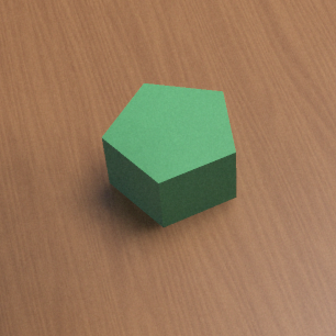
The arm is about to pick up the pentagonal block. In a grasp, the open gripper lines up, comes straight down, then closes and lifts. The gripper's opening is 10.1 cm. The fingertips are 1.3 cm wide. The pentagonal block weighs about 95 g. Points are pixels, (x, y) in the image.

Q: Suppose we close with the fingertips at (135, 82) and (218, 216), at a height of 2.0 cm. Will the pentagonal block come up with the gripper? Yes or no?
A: Yes
